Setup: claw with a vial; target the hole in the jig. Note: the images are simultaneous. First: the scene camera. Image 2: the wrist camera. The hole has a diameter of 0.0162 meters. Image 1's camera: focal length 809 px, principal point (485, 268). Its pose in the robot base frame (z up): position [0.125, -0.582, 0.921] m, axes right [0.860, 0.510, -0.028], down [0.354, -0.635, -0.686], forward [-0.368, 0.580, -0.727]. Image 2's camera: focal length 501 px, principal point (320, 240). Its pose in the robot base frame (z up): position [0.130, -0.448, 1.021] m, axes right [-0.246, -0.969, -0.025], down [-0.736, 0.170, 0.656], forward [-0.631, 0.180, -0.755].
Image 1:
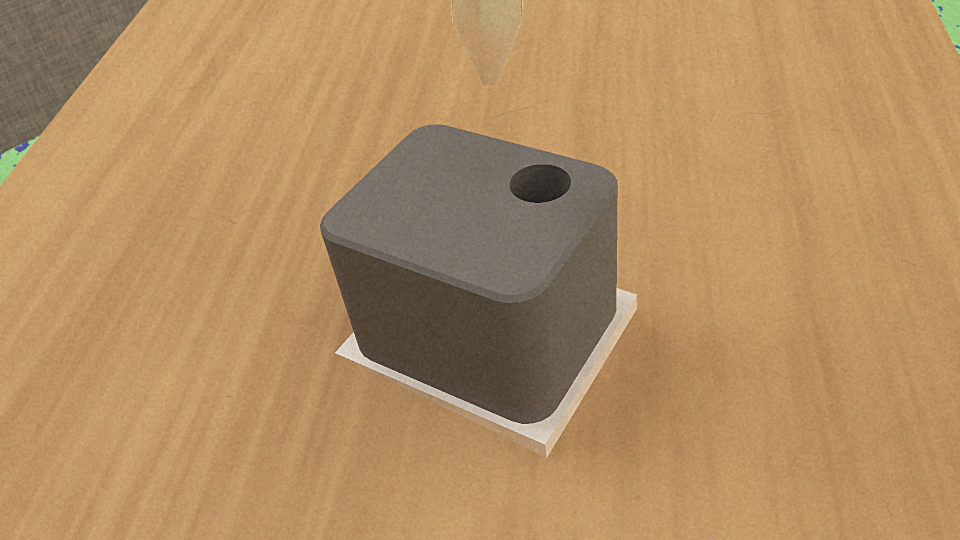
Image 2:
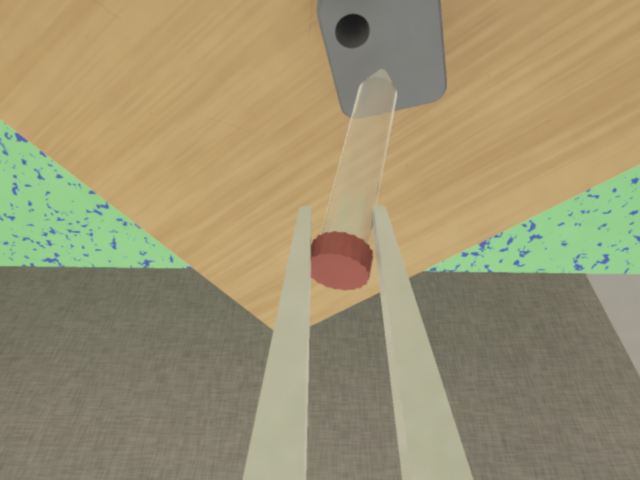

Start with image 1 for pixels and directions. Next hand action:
Tilt the vial's tail end 4 degrees left and 13 degrees towards the camera, pivoting on its leading end. Shift the vial 9.8 mm right and 5.7 mm away from the camera. Then push it straight in.
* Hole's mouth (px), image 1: (540, 183)
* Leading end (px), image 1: (490, 82)
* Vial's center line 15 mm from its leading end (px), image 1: (487, 15)
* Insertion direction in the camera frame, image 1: [0.10, 0.71, 0.69]
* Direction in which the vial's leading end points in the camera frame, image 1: [0.05, 0.86, 0.51]
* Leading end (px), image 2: (382, 73)
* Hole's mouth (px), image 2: (352, 31)
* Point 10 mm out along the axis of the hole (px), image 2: (353, 41)
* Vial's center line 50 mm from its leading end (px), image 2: (363, 155)
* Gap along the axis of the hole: 34.8 mm
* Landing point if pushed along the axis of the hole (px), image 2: (375, 36)
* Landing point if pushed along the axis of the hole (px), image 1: (503, 200)

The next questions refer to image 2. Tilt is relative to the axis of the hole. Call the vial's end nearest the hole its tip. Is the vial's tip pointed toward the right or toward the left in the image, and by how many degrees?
Toward the right, 13°

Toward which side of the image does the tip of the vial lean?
Right

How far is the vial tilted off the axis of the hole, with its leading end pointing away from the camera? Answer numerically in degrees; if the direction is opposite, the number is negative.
-5

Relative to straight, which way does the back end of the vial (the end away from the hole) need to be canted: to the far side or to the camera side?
Camera side
